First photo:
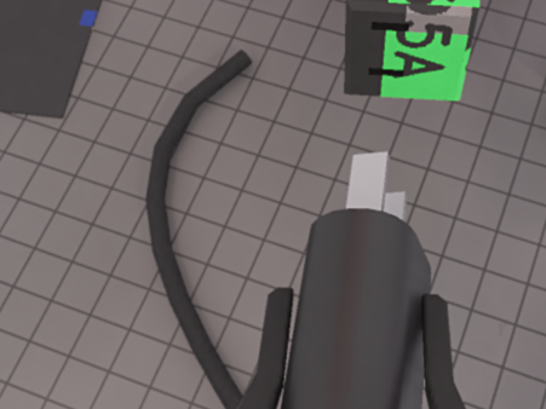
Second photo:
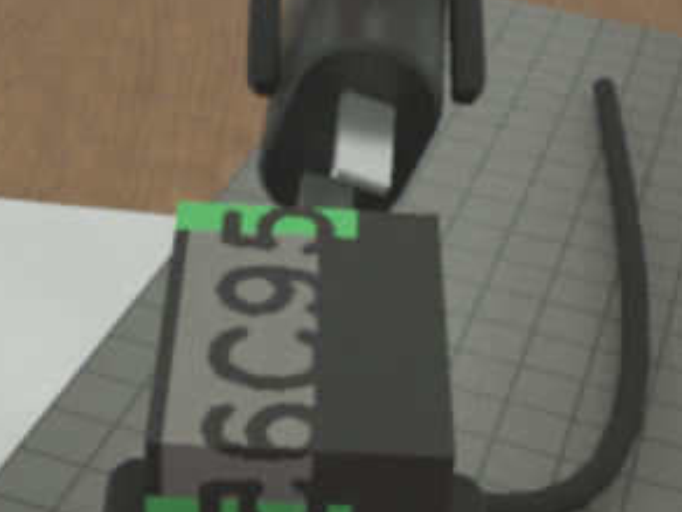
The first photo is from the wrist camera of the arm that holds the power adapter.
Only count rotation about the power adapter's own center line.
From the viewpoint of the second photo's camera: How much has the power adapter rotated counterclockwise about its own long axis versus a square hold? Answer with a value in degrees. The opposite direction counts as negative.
-18
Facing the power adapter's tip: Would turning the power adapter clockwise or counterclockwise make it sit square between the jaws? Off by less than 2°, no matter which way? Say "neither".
Counterclockwise
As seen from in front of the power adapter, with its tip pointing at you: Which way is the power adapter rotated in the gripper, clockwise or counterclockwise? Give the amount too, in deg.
Clockwise, 18°
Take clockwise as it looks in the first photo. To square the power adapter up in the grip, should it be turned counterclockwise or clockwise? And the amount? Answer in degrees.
Clockwise, 18°
